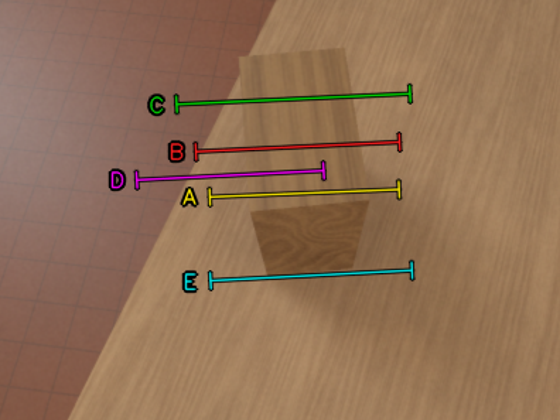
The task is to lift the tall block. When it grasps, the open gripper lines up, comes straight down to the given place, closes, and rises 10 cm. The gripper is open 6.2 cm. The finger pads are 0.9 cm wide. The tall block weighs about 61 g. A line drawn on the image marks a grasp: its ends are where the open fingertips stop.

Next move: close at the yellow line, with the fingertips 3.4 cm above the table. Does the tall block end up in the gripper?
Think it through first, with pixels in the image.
Open fingertips: (209, 197) and (399, 189)
Way in: clear.
The fingers overlap it by 2.7 cm from their tips.
Width at the pads: 3.2 cm
Once gripped, the pads press on it head-on.
Weight: about 61 g
Center of mass: (302, 174), 0.9 cm horizontally from the middle of where it's gripped
The pads can hold that.
Answer: Yes
